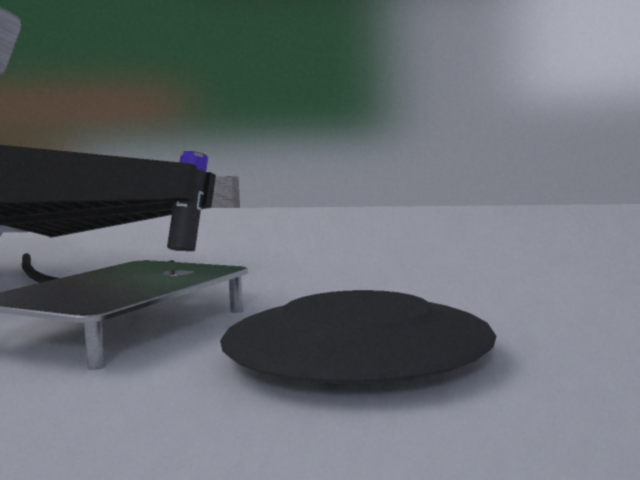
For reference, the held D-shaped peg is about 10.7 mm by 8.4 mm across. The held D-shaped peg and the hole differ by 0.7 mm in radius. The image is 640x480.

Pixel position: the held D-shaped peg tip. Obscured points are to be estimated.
x=180, y=249
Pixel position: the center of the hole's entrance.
x=178, y=272
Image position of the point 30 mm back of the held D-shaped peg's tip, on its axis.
x=192, y=173
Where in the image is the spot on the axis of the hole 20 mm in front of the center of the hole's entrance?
x=174, y=219
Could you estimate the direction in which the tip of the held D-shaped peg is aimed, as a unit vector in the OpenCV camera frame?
[-0.11, 0.98, -0.16]
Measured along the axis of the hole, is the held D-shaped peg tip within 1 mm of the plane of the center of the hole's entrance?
No
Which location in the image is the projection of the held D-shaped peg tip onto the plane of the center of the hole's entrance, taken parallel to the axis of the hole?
x=182, y=272
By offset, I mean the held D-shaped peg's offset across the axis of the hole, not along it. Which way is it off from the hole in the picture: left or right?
Right
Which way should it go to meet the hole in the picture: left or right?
Left
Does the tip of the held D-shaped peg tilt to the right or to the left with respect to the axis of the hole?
Left
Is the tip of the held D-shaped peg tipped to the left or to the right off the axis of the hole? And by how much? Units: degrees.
Left, 12 degrees
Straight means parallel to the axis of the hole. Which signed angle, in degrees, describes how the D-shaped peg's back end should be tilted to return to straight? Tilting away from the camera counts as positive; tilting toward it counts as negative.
-16°
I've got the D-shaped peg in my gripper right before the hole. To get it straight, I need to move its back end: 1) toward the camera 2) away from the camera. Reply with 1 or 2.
1
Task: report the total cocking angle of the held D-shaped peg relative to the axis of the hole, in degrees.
19 degrees
